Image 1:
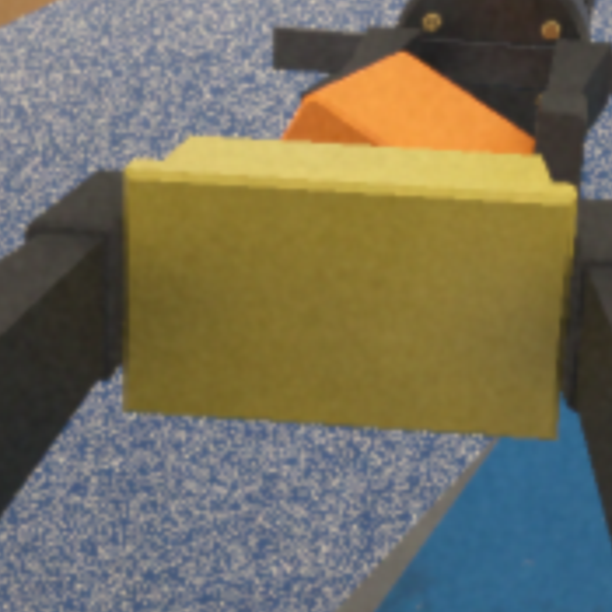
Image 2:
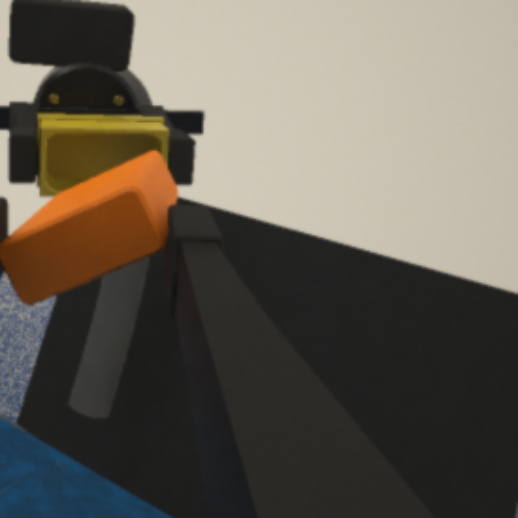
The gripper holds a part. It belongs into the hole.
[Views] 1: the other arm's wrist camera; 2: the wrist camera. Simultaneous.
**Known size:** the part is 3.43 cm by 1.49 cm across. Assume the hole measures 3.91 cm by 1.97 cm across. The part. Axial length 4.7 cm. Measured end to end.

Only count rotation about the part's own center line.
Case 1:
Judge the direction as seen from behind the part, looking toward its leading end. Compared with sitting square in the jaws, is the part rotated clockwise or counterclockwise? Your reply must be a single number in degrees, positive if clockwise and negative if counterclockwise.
-28
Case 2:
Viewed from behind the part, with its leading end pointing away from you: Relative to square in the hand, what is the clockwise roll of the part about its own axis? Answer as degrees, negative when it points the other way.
-28
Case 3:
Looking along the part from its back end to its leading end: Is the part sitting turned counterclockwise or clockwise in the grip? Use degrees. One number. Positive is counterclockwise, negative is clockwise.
28
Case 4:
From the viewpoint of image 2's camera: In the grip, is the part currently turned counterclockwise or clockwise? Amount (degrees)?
Counterclockwise, 28°
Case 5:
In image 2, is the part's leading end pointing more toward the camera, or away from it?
Away
